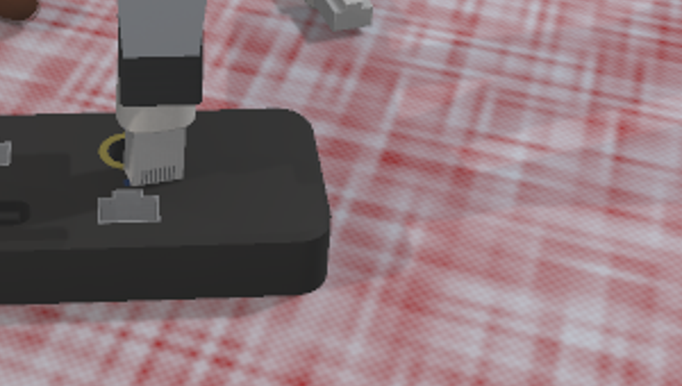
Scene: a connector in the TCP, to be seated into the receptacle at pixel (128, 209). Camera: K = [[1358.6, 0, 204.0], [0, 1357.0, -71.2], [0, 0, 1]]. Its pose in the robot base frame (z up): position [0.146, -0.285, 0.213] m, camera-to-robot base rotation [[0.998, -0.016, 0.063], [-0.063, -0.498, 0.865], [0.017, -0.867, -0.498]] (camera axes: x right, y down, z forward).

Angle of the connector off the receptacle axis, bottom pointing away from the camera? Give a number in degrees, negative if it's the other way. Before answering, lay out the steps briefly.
Bottom at [153, 174]
10 mm back along its center line: [154, 136]
If it were straight, that would be at [153, 138]
The difference has a component of 1.8 px away from the camera
At about 2.91 px/mm, that's 1.8 / 2.91 = 0.6 mm
Its tail end leans asin(0.6 / 10) = 3° that way, so its bottom points towards the camera
Final answer: -3
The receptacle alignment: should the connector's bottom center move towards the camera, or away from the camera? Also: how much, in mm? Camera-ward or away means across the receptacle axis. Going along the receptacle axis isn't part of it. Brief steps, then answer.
Bottom at [153, 174], receptacle at [128, 209]
Gap along the axis ≈ 0.6 mm
Pushed straight in, it lands at [153, 176]
Its miss has a component of 32.6 px away from the camera
Scale that way ≈ 3.07 px/mm
Offset = 32.6 / 3.07 = 10.6 mm
Final answer: towards, 10.6 mm
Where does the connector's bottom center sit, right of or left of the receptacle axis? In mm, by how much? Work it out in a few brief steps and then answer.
Bottom at [153, 174], receptacle at [128, 209]
Gap along the axis ≈ 0.6 mm
Pushed straight in, it lands at [153, 176]
Its miss has a component of 25.2 px right
Scale that way ≈ 4.62 px/mm
Offset = 25.2 / 4.62 = 5.5 mm
Final answer: right, 5.5 mm
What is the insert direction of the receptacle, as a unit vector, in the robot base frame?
[0.00, 0.00, -1.00]
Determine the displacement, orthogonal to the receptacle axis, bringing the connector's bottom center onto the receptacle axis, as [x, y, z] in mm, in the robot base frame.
[-5.6, -10.5, 0.0]
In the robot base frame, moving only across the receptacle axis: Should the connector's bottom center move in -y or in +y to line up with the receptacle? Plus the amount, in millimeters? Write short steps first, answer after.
Move right ≈ -5.4 mm, along [1.00, -0.02, 0.00]
Move away from the camera ≈ -10.6 mm, along [0.02, 1.00, 0.00]
y: -5.4 × -0.02 + -10.6 × 1.0 = -10.5 mm
Final answer: -y, 10.5 mm
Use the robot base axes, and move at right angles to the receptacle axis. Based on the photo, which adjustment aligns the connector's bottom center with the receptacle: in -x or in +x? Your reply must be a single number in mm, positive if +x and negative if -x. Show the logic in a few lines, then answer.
Move right ≈ -5.4 mm, along [1.00, -0.02, 0.00]
Move away from the camera ≈ -10.6 mm, along [0.02, 1.00, 0.00]
x: -5.4 × 1.0 + -10.6 × 0.02 = -5.6 mm
Final answer: -5.6
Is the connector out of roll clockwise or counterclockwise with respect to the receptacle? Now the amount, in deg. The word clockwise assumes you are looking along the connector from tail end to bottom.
counterclockwise, 15°
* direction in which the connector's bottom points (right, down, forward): [-0.05, 0.90, 0.44]
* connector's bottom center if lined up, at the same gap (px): [128, 207]
